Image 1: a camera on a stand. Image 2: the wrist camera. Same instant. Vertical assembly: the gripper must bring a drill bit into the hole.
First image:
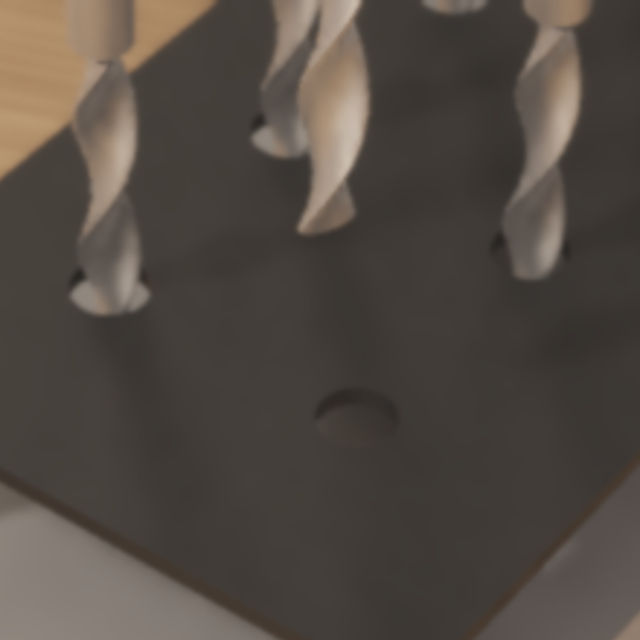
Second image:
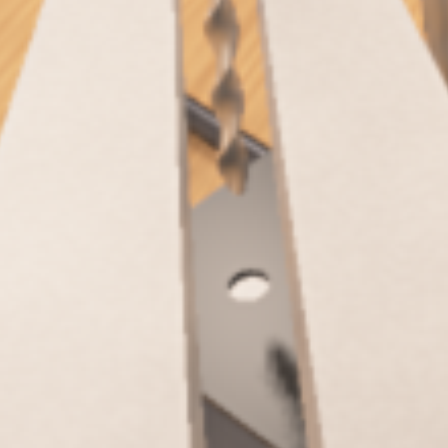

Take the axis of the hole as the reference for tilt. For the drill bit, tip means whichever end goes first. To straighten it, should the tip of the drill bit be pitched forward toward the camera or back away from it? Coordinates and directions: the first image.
The tip should be pitched back away from the camera.
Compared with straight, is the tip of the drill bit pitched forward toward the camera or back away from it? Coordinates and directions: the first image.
The tip is pitched forward toward the camera.
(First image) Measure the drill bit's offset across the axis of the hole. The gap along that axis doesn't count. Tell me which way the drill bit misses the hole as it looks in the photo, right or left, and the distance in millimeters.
Left, 2.6 millimeters
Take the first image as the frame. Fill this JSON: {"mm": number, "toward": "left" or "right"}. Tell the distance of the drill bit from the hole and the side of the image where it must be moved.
{"mm": 2.6, "toward": "right"}
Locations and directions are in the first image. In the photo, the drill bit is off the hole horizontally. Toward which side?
The left side
